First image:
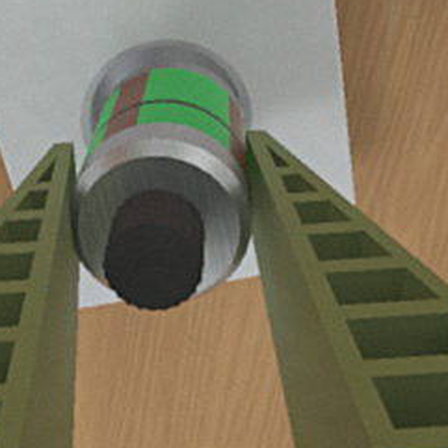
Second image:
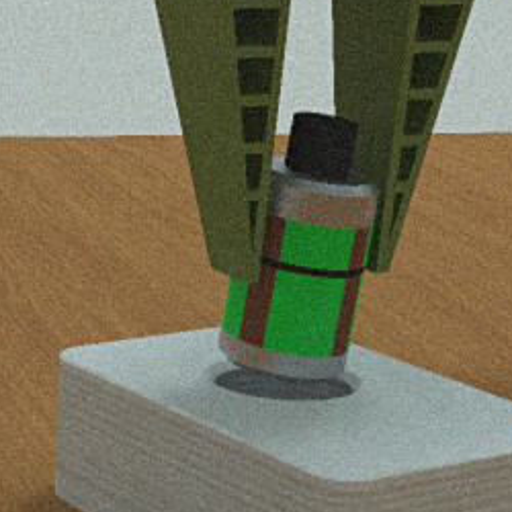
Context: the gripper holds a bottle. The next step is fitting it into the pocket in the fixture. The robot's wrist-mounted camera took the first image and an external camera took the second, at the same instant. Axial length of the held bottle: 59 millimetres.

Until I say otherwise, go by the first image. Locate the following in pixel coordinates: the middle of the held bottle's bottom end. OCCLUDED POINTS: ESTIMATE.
(173, 128)
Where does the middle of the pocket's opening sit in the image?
(166, 121)
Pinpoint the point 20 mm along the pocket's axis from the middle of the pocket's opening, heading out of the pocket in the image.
(171, 165)
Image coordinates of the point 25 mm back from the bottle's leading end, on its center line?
(166, 176)
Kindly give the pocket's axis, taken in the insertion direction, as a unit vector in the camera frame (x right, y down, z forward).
[-0.04, -0.50, 0.87]
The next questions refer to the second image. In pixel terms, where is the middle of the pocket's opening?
(283, 377)
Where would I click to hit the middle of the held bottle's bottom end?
(279, 363)
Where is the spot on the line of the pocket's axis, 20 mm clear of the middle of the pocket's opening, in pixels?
(287, 294)
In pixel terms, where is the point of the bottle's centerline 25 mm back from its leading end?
(298, 261)
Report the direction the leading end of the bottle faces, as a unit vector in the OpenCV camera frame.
[-0.15, 0.97, 0.18]
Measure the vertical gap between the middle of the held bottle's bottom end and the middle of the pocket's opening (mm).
3.5
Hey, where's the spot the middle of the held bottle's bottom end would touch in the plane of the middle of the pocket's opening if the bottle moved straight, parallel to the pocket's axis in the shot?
(278, 378)
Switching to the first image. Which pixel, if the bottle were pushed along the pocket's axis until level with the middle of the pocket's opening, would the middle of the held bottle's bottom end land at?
(172, 121)
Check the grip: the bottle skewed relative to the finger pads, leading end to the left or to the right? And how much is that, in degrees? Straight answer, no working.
5.8 deg right
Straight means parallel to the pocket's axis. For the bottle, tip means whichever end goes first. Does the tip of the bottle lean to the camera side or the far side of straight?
It leans to the far side, by 5.6°.
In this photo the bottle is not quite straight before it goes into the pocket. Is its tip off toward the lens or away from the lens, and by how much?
Away from the lens, 5.6°
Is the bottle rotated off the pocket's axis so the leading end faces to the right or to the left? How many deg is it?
5.4 deg right
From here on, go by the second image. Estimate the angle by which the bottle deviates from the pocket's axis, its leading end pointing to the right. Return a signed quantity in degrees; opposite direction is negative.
-7.6
